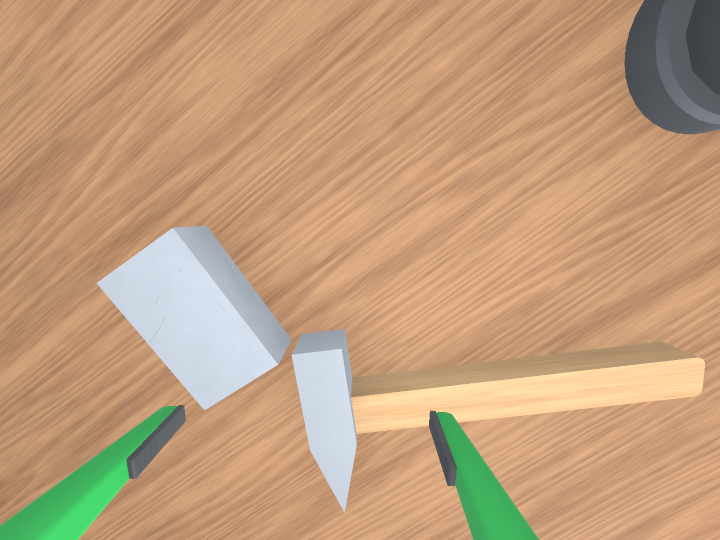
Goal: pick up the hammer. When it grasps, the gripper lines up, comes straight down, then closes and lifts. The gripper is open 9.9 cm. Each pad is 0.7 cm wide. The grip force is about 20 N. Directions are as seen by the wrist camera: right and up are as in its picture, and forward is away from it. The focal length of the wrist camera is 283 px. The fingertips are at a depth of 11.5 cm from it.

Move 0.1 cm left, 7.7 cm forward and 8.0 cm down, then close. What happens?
It swings in the fingers, since they grip too far from its center of mass.
